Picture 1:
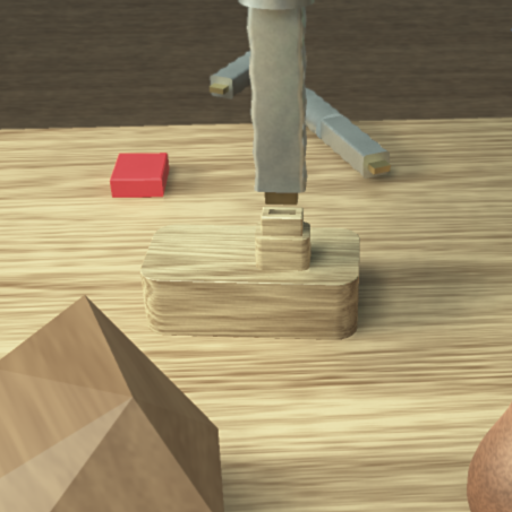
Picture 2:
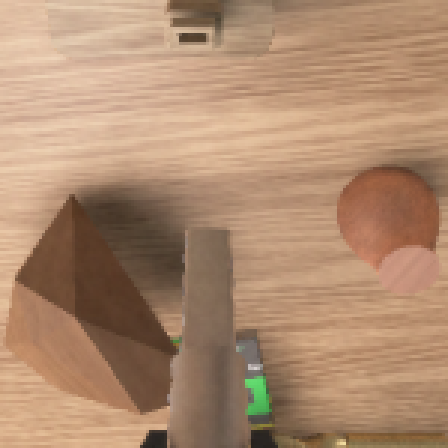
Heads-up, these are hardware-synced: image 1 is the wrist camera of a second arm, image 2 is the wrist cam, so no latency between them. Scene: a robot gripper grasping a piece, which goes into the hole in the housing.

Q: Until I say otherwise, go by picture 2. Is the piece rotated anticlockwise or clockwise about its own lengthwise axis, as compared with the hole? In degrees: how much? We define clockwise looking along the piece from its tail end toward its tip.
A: 0°

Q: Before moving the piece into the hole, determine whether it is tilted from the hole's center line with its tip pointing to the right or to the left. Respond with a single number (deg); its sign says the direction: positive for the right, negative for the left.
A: 0

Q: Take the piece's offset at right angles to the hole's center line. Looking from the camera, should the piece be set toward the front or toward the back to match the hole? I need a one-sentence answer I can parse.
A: It should be set toward the front.

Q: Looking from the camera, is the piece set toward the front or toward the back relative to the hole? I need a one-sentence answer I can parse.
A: It is set toward the back.
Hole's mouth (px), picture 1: (282, 211)
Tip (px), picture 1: (281, 202)
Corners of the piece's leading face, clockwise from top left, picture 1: (266, 199), (298, 199), (297, 205), (265, 204)
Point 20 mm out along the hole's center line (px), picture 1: (280, 147)
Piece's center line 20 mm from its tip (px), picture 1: (279, 120)
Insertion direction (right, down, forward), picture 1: [0.00, 0.80, 0.60]
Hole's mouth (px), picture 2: (193, 37)
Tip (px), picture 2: (208, 232)
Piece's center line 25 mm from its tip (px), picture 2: (208, 298)
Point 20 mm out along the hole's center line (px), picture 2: (191, 67)
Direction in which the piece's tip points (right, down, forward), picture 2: [0.00, -0.46, 0.89]
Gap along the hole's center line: 26.0 mm
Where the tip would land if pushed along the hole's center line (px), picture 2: (208, 180)
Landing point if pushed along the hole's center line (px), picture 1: (284, 295)
